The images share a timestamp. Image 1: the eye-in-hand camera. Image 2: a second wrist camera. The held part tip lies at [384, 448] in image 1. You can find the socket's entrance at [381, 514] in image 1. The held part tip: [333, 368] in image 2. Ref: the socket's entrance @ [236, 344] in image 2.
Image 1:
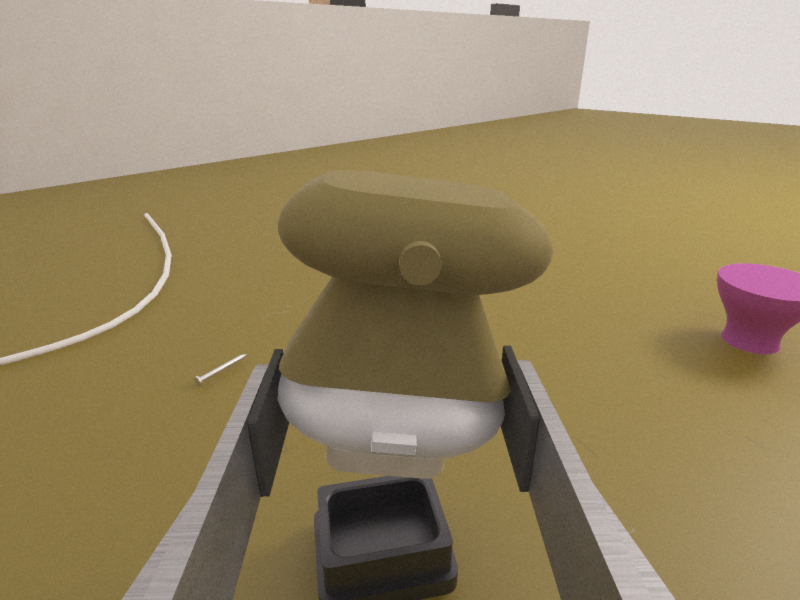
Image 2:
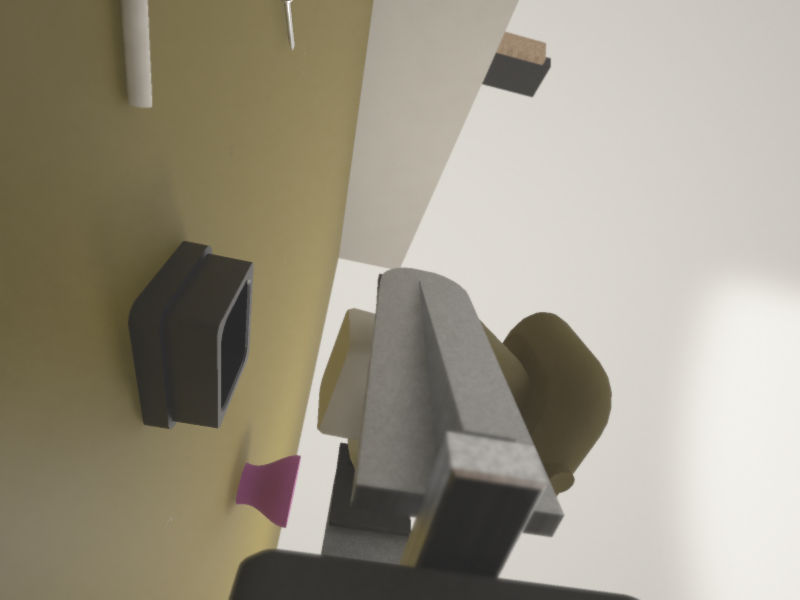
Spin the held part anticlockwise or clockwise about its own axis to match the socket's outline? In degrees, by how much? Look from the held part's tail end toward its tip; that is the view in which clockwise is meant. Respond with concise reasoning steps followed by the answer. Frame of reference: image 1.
Across its tip, its midline runs from [330, 443] to [437, 452]
Matched to the socket, that would run from [330, 449] to [435, 446]
So it's rolled about 10° clockwise
So: 10° anticlockwise

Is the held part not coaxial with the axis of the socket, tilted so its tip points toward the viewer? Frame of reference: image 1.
yes

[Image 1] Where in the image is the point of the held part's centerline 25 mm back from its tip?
[395, 367]

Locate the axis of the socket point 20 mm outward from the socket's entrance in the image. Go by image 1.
[379, 463]

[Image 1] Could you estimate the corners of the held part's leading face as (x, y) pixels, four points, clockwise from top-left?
[334, 420], [433, 428], [441, 480], [326, 470]

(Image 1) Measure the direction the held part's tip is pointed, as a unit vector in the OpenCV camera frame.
[-0.12, 0.93, 0.35]

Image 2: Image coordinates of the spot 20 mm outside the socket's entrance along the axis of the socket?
[310, 358]

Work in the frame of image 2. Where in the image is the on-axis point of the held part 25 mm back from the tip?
[417, 387]

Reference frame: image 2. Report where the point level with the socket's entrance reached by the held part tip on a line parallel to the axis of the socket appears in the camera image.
[234, 350]

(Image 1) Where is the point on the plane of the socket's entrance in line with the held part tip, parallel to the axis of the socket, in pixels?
[386, 516]

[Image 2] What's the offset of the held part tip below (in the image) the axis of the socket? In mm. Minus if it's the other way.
1.6

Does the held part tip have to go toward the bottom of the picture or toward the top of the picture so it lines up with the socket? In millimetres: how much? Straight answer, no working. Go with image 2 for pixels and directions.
1.6 mm up
